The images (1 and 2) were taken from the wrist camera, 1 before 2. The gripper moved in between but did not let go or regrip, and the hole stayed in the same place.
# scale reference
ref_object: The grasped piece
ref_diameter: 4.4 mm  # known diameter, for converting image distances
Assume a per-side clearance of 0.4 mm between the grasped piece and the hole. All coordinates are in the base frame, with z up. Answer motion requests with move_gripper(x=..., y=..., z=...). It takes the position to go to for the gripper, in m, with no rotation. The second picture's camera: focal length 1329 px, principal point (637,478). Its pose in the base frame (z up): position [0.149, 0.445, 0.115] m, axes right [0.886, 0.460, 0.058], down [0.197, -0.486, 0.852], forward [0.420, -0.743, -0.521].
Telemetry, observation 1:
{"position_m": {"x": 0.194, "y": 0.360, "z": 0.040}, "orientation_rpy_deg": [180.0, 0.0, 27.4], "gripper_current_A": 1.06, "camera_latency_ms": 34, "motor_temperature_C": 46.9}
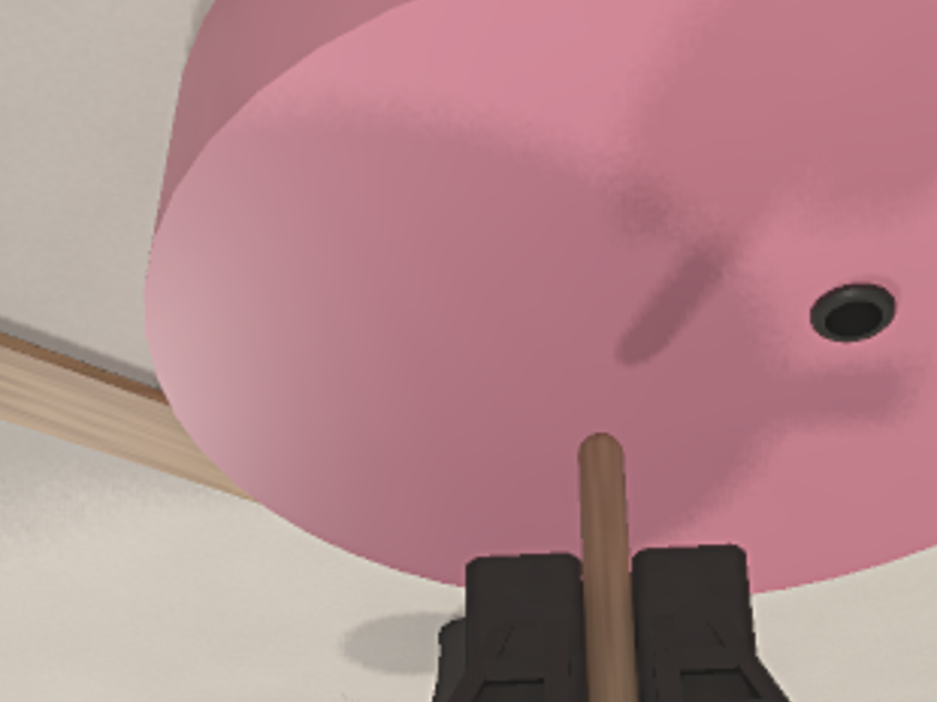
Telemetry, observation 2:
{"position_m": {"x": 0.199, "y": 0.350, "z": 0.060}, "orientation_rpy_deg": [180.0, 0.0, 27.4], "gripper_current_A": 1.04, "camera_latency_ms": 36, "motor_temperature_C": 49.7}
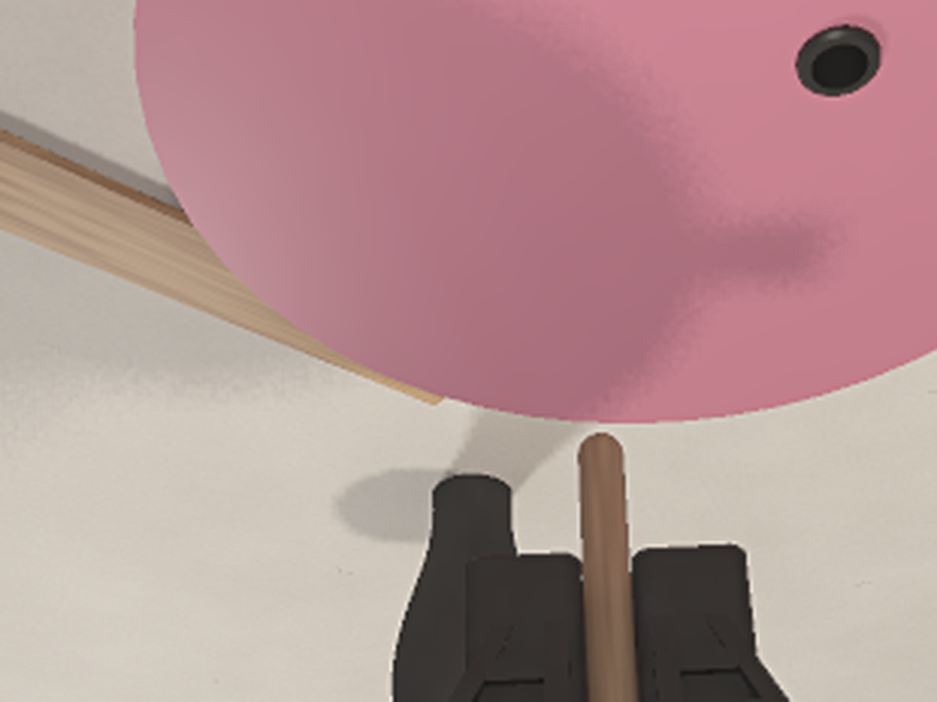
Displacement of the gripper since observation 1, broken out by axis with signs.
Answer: {"x": 0.005, "y": -0.010, "z": 0.020}
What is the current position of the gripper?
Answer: {"x": 0.199, "y": 0.350, "z": 0.060}
